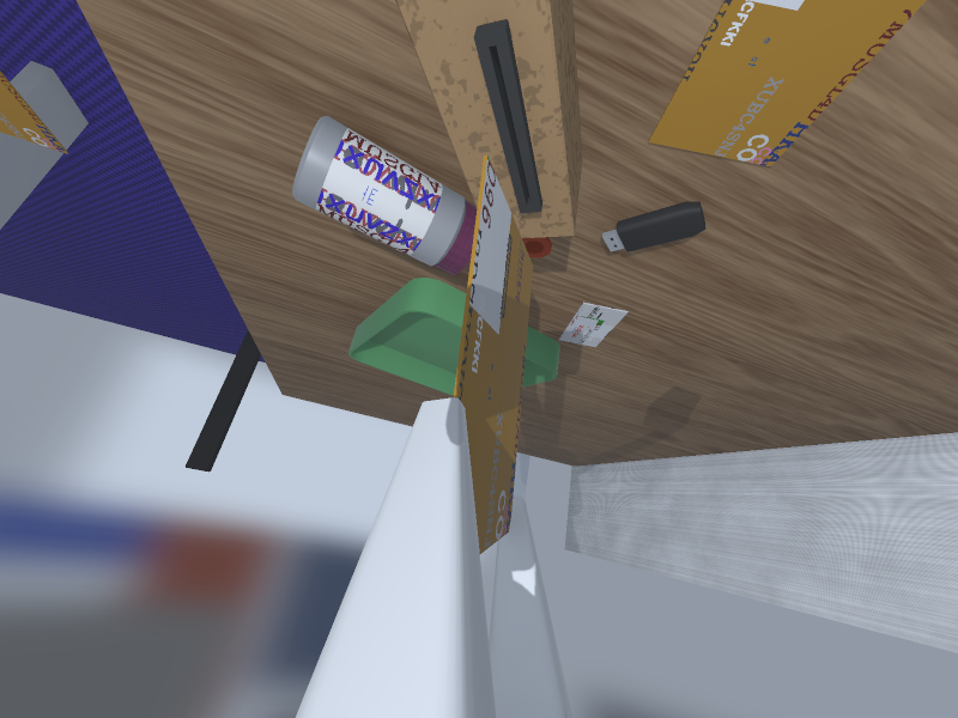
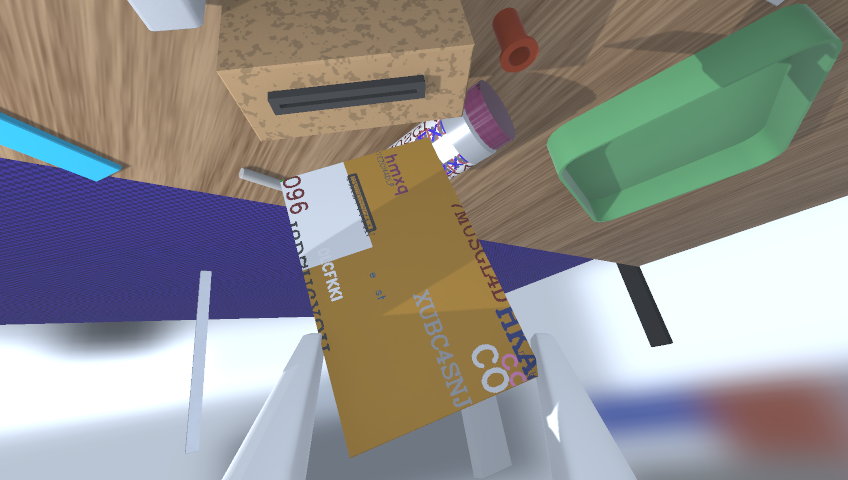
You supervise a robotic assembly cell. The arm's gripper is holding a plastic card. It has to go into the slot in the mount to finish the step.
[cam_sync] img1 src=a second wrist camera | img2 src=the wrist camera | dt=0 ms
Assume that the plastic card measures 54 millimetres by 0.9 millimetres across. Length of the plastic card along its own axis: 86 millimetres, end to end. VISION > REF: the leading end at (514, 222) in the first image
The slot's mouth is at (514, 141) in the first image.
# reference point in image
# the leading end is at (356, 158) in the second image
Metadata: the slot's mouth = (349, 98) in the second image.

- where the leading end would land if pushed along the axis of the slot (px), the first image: (529, 141)
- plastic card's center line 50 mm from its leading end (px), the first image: (496, 399)
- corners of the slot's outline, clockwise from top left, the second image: (280, 104), (416, 89), (416, 92), (281, 108)
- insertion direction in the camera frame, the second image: [-0.17, -0.91, 0.38]
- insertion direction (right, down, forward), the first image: [0.17, -0.91, 0.38]
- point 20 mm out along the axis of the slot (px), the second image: (354, 138)
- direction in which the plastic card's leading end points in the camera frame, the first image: [0.11, -0.97, 0.22]

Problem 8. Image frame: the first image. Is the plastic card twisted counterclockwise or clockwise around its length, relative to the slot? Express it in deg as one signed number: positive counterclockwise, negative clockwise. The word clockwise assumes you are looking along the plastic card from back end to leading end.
0
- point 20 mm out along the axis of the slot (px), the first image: (504, 188)

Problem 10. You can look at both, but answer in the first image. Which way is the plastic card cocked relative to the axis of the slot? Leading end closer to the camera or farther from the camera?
closer

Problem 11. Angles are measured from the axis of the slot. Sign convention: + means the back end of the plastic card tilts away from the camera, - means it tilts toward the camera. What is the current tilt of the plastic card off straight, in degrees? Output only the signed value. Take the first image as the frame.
+10
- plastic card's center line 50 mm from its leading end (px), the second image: (404, 287)
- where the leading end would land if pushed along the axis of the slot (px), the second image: (348, 89)
